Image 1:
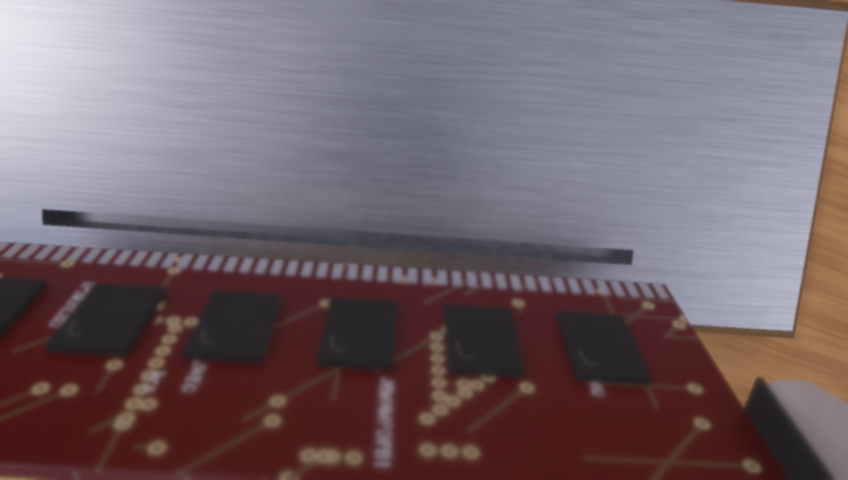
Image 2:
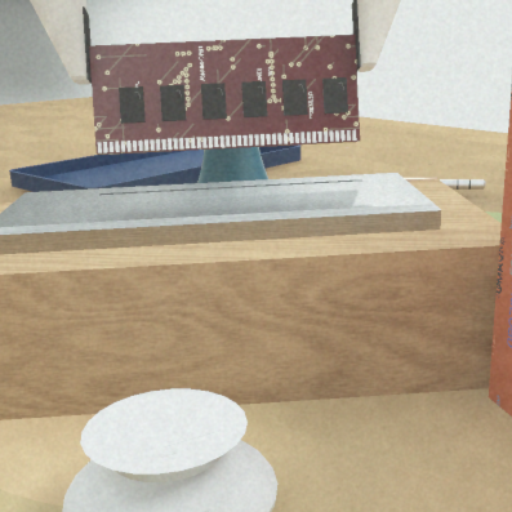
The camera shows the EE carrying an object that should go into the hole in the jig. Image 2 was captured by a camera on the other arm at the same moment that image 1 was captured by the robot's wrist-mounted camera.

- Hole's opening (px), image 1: (344, 237)
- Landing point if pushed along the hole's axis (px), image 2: (231, 186)
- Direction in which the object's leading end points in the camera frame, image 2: [0.06, 1.00, 0.04]
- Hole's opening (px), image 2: (231, 187)
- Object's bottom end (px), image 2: (229, 148)
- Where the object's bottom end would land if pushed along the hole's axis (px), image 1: (344, 249)
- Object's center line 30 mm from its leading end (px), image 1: (303, 428)
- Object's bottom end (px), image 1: (336, 267)
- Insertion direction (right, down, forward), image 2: [0.04, 0.93, 0.36]
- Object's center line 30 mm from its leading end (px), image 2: (224, 60)

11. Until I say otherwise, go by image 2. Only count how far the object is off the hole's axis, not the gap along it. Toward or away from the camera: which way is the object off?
Away from the camera
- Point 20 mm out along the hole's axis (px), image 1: (331, 264)

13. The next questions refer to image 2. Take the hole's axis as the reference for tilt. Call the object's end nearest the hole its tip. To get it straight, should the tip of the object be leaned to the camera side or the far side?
Lean it 19° to the far side.
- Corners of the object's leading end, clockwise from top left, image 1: (9, 241), (648, 282), (645, 291), (11, 251)
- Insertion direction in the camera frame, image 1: [-0.04, -0.17, 0.98]

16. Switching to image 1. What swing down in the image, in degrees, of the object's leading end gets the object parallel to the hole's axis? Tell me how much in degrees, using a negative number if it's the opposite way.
19

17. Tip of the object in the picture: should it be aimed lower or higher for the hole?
lower
